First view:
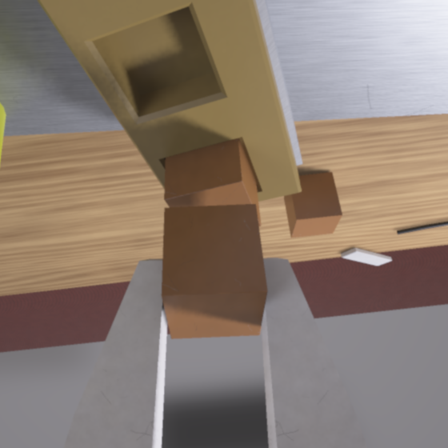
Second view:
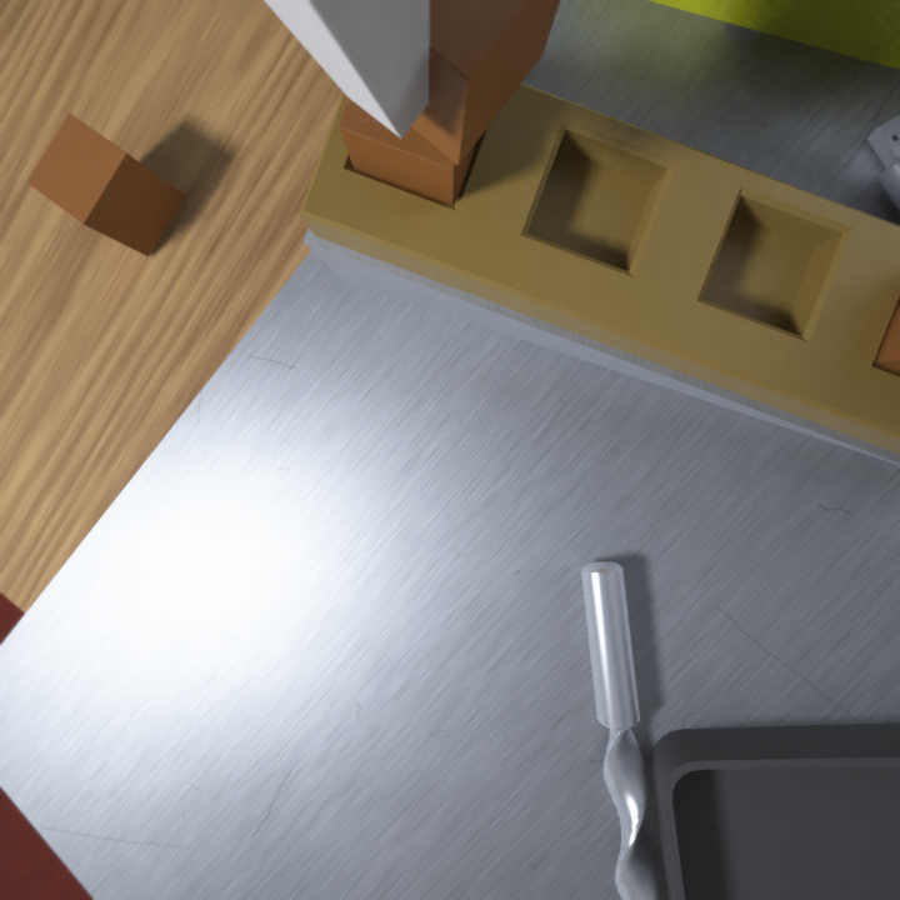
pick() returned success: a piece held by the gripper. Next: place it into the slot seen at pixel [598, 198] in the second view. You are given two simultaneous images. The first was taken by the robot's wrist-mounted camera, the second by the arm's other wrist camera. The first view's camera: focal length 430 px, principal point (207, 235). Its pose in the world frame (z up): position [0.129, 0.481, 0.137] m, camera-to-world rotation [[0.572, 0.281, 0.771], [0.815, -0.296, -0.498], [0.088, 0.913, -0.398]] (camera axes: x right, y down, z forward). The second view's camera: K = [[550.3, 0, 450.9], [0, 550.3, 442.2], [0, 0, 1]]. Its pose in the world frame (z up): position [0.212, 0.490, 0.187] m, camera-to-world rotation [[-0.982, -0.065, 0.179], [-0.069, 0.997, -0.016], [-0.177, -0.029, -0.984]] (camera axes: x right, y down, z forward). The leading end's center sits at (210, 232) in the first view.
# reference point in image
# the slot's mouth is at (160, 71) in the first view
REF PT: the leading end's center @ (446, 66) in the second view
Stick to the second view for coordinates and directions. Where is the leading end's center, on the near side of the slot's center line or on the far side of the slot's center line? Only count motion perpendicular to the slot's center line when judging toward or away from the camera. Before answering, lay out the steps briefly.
The second view: leading end at (446, 66), slot at (598, 198)
The first view: leading end at (210, 232), slot at (160, 71)
Let g be the gap along the axis, d the offset away from the second view's camera, and s the offset to the right in the second view
s ≈ -41.3 mm
In the second view it looks 4.7 mm out along the axis: 0.43 g + 0.86 d + 0.27 s = 4.7
In the first view it looks 19.1 mm across the axis (right is positive): -0.85 d - 0.52 s = 19.1
Solving: g = 31.3 mm, d = 2.8 mm
=> Far side
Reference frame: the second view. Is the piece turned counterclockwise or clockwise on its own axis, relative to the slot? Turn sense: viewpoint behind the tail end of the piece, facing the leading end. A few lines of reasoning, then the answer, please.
Across its leading end, its midline runs from (392, 20) to (500, 111)
Matched to the slot, that would run from (381, 39) to (510, 92)
So it's rolled about 18° clockwise
=> Clockwise
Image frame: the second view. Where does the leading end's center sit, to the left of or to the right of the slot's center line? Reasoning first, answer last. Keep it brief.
Leading end at (446, 66), slot at (598, 198)
Gap along the axis ≈ 31.1 mm
Pushed straight in, it lands at (448, 144)
Its miss has a component of 159.9 px left
Scale that way ≈ 3.87 px/mm
Offset = 159.9 / 3.87 = 41.3 mm
=> Left
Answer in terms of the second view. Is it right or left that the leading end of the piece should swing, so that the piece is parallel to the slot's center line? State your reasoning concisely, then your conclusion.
Leading end at (446, 66)
10 mm back along its center line: (448, 33)
If it were straight, that would be at (446, 30)
The difference has a component of 2.6 px right
At about 5.46 px/mm, that's 2.6 / 5.46 = 0.5 mm
Its tail end leans asin(0.5 / 10) = 3° that way, so its leading end points left
=> Right
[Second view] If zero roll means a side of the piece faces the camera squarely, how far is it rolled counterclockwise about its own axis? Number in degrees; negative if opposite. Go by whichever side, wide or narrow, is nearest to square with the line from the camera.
-35
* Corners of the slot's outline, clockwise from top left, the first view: (91, 44), (188, 9), (221, 95), (138, 120)
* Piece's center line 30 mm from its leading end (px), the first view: (215, 316)
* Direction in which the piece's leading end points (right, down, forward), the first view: [-0.03, -0.80, 0.60]
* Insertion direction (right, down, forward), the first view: [-0.03, -0.83, 0.56]
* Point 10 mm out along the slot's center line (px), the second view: (609, 181)
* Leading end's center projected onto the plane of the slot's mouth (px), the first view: (208, 162)
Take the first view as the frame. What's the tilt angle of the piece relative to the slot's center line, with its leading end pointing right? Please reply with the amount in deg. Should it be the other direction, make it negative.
0
